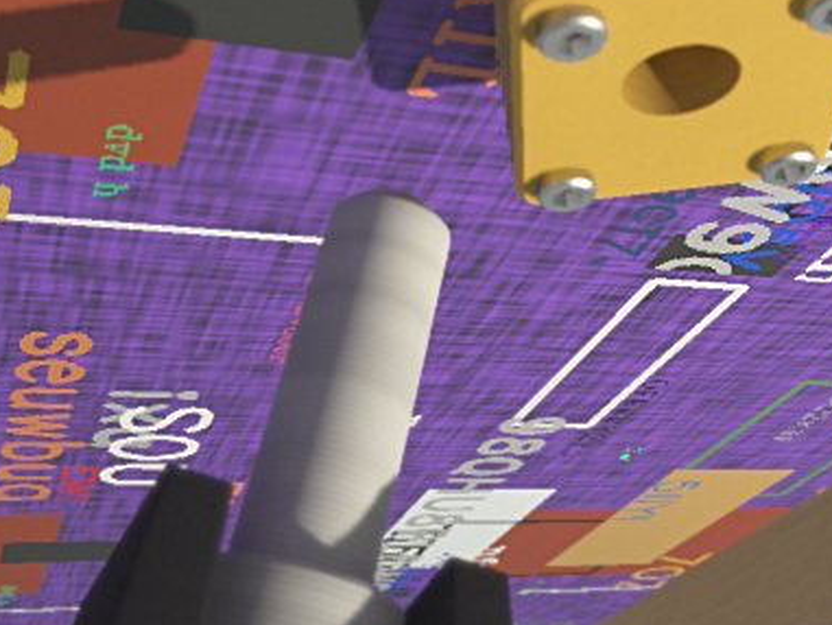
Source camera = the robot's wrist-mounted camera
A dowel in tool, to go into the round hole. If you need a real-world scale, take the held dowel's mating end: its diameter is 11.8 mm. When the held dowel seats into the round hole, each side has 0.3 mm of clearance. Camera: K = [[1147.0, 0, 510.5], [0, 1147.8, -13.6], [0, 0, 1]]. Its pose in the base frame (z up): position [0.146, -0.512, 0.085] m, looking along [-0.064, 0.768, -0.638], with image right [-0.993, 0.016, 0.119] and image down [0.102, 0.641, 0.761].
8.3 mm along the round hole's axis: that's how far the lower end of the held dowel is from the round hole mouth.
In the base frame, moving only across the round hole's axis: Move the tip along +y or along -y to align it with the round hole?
-y
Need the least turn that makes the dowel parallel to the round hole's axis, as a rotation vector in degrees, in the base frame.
[-1, -16, 0]
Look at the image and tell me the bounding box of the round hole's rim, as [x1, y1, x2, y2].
[621, 44, 741, 115]
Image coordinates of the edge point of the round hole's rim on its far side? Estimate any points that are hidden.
(680, 114)
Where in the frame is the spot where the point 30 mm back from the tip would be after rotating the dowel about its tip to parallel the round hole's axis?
(414, 539)
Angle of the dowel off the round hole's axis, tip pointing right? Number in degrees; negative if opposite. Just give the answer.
+16
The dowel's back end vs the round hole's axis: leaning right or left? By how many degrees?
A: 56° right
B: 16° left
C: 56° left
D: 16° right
B
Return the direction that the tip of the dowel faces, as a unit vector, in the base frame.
[-0.28, 0.02, -0.96]
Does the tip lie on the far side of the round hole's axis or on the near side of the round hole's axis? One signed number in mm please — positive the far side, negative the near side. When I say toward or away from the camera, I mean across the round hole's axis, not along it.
+2.0
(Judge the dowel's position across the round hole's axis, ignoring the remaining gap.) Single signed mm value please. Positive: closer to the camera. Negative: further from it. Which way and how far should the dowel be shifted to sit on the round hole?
2.0
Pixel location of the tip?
(394, 210)
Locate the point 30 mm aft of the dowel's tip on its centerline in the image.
(309, 534)
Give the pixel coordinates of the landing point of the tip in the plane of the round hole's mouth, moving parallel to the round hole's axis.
(390, 138)
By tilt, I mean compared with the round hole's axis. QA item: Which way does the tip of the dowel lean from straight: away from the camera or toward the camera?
The tip leans 3° away from the camera.
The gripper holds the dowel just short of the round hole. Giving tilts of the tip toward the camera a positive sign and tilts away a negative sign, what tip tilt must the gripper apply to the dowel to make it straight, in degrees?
+3°
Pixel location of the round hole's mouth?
(681, 81)
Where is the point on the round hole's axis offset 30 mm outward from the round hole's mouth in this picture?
(757, 372)
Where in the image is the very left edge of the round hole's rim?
(620, 91)
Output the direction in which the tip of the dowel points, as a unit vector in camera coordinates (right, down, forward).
[0.16, -0.74, 0.65]
